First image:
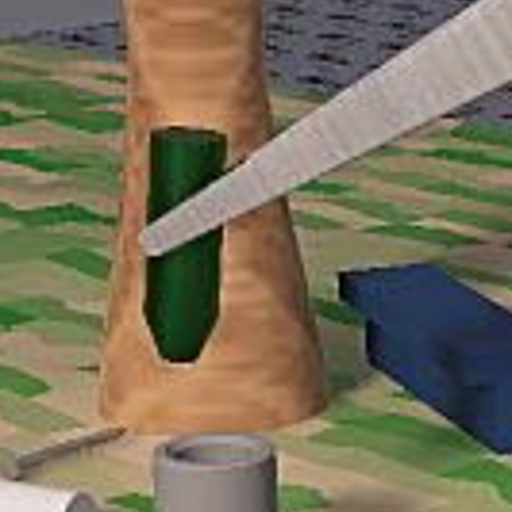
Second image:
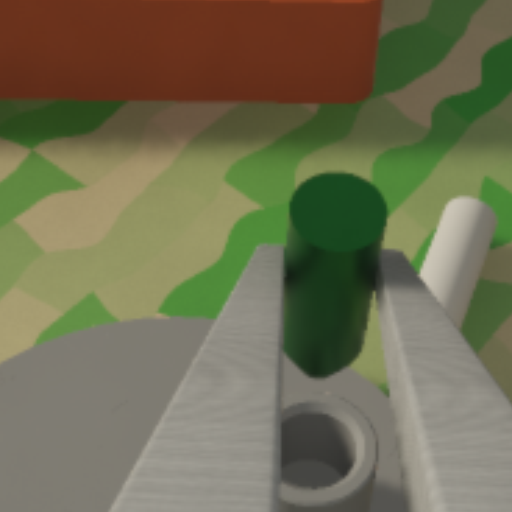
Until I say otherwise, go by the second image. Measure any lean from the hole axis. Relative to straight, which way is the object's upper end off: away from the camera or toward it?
Its upper end is off toward the camera.

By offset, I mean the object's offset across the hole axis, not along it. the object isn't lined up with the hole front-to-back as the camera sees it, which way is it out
back, away from the camera
